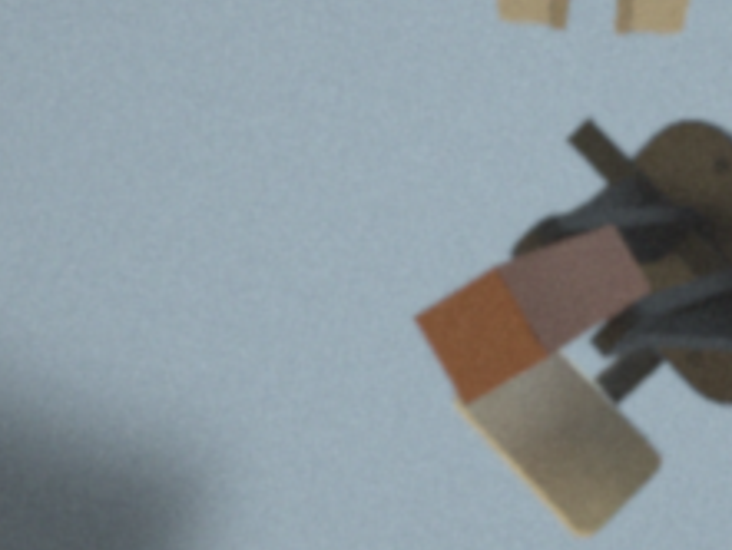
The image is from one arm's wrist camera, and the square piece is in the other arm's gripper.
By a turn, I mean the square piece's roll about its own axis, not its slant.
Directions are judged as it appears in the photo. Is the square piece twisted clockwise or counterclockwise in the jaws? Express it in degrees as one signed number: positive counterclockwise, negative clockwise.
-13.7
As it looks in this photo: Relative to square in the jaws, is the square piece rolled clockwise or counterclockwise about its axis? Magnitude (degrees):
13.7° clockwise
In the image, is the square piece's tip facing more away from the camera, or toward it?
Toward
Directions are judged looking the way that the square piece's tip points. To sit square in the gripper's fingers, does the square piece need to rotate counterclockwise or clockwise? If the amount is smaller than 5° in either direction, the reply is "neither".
Clockwise
